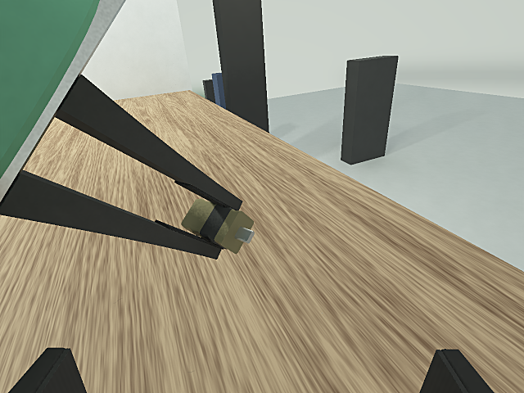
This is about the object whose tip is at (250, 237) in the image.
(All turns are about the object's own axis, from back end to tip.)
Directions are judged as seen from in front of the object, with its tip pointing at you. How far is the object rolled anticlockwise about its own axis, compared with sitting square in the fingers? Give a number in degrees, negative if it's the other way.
-8
